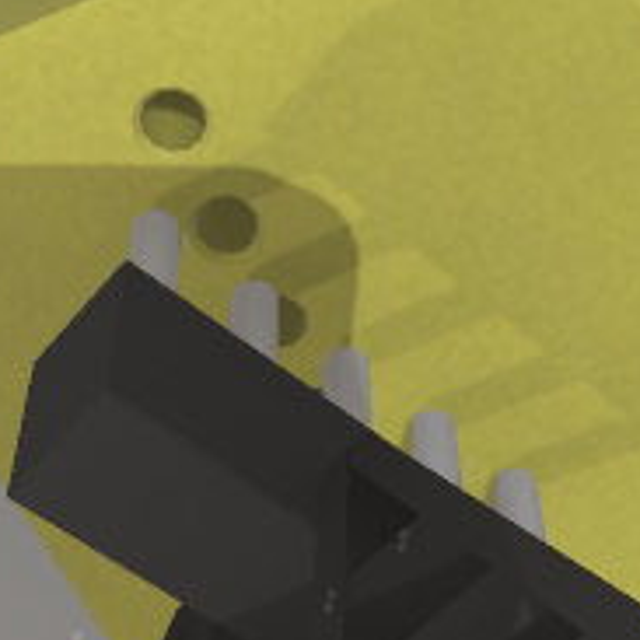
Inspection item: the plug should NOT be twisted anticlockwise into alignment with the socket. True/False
True
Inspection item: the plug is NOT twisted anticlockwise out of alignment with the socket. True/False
False
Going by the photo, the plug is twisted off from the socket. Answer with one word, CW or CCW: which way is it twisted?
CCW
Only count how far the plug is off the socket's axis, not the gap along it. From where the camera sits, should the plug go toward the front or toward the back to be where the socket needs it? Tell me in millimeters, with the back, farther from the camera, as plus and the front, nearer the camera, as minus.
-2.3 mm
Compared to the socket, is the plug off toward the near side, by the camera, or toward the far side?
Toward the far side, 2.3 mm.
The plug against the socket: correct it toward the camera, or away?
toward the camera
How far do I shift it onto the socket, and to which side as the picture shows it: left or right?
4.7 mm to the left
